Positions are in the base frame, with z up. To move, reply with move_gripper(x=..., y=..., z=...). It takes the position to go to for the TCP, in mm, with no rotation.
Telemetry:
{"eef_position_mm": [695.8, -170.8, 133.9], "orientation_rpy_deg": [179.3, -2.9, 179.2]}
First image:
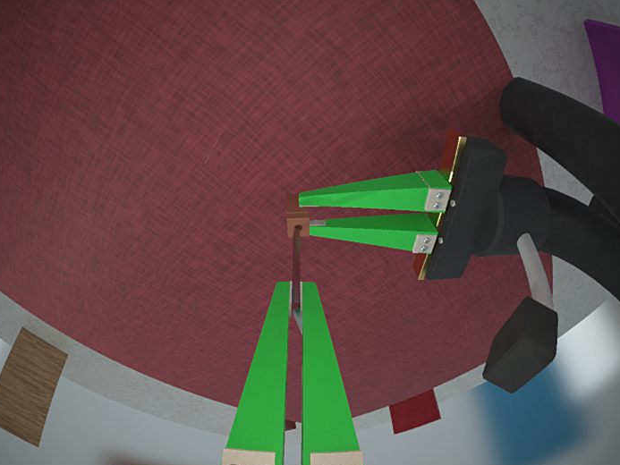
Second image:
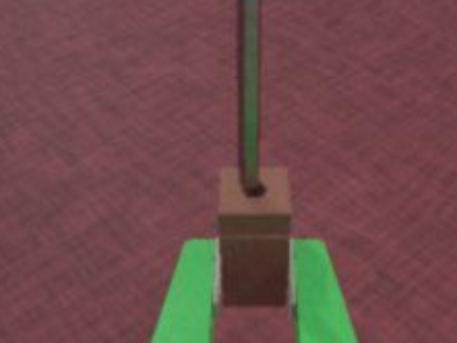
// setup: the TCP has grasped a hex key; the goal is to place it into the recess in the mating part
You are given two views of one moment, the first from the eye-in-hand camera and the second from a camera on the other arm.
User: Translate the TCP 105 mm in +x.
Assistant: move_gripper(x=800.8, y=-170.8, z=133.9)
